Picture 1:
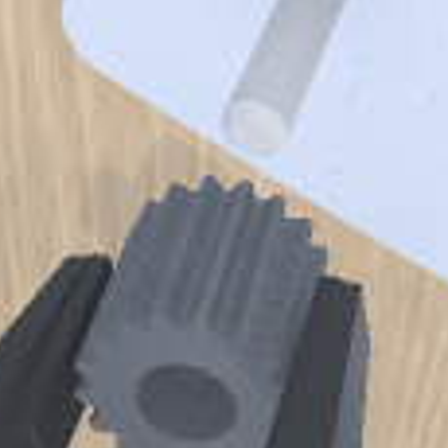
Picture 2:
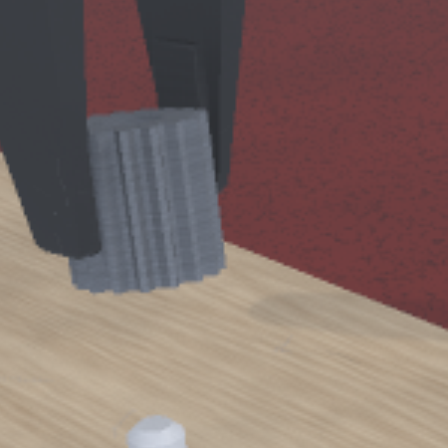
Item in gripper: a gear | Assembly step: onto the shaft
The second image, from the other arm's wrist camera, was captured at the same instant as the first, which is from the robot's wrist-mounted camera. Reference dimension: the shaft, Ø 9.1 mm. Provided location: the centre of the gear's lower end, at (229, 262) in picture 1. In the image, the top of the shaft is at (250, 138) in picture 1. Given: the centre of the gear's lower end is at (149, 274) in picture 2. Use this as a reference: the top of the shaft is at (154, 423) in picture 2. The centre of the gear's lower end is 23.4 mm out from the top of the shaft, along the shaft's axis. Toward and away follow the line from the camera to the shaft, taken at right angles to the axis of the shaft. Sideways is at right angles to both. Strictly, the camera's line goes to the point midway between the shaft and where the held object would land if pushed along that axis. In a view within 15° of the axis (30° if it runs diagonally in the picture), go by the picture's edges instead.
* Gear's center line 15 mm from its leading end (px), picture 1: (202, 348)
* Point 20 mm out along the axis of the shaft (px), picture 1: (203, 246)
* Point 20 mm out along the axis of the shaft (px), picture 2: (138, 307)
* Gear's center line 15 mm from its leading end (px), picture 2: (135, 177)
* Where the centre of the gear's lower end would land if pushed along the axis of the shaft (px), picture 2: (166, 410)
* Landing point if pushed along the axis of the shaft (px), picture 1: (282, 132)
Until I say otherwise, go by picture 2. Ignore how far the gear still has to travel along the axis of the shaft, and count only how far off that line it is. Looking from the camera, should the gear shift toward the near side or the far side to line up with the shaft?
Near side
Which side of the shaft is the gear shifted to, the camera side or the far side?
The far side, 4 mm.
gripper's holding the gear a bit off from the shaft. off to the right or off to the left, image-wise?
to the right
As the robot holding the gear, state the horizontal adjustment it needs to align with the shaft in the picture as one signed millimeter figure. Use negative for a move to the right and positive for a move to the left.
+2 mm
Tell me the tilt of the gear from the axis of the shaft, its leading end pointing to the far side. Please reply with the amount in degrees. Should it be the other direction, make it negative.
-9.8
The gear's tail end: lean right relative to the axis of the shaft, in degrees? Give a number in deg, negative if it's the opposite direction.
-0.7
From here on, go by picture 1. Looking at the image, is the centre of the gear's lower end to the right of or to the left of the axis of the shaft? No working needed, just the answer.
Right
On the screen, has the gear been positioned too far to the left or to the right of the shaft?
It has been positioned too far to the right.
